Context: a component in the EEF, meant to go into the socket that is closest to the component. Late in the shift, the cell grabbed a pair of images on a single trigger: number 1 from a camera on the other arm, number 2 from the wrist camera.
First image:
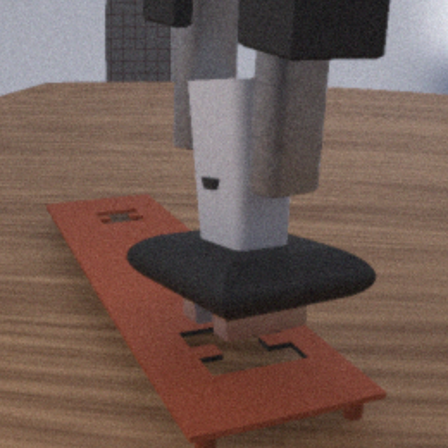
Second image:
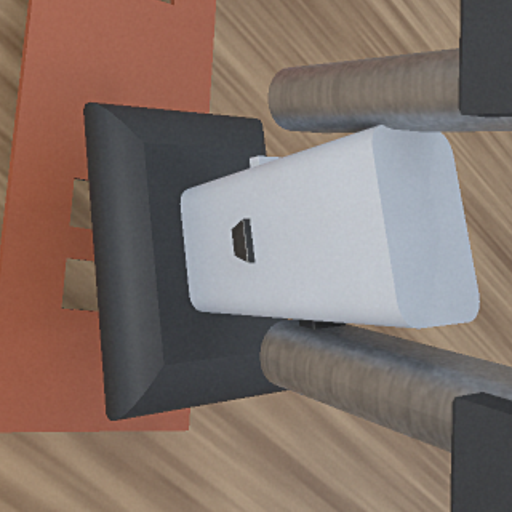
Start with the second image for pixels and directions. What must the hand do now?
Swing the component's back end 6° toward the bottom of the picture, pivoting on its tip. Twist it 7° clockwise, as seen from its back end. Shift the component 1.5 mm toward the top of the picture. Then slide it straight in.
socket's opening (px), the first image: (241, 344)
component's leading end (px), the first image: (243, 321)
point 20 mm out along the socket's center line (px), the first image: (242, 274)
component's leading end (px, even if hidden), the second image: (141, 257)
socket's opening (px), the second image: (120, 249)
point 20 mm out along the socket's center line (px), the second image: (182, 251)
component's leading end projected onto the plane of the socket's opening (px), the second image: (120, 256)
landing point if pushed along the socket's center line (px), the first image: (243, 347)
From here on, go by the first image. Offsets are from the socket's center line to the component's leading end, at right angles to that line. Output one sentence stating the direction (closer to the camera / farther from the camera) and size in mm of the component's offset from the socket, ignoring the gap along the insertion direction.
The component is 1.4 mm closer to the camera.
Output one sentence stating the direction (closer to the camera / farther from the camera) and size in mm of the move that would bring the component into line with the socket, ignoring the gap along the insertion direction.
Move it 1.4 mm farther from the camera.
